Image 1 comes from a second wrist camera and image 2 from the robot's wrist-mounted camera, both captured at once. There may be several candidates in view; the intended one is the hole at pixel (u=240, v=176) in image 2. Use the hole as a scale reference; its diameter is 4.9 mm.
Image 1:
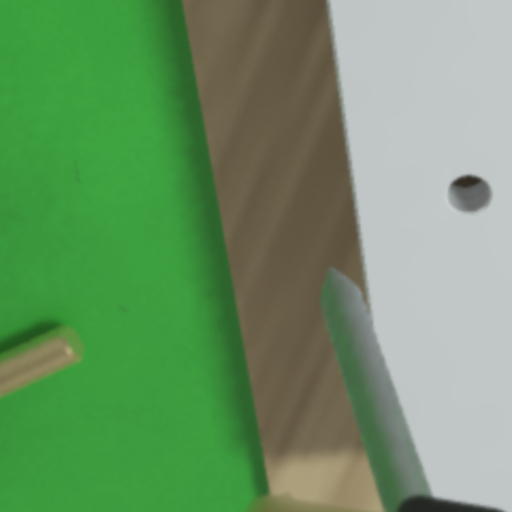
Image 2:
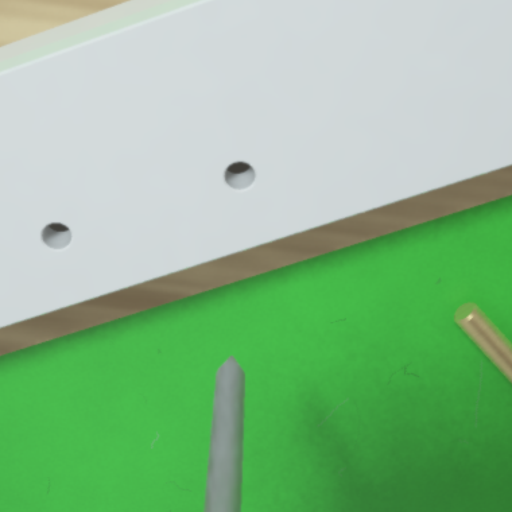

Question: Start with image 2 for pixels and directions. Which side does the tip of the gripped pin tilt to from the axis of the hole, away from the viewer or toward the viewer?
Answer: Away
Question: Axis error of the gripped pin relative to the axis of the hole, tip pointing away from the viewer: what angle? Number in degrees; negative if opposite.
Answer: 9
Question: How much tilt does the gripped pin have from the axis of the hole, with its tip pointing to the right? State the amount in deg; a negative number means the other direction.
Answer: 4
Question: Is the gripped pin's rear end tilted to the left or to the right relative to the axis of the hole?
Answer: Left
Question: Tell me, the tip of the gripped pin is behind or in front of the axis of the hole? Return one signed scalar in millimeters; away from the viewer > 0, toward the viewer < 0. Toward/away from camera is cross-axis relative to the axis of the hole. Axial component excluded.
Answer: 15.8
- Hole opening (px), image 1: (468, 195)
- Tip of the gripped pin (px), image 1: (331, 269)
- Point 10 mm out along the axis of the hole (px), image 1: (473, 238)
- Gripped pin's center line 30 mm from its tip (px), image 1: (385, 433)
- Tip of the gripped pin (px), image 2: (231, 357)
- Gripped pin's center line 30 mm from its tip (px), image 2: (224, 470)
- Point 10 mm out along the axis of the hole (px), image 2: (243, 203)
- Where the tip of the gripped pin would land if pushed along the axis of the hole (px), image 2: (223, 265)
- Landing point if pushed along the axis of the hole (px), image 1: (334, 147)
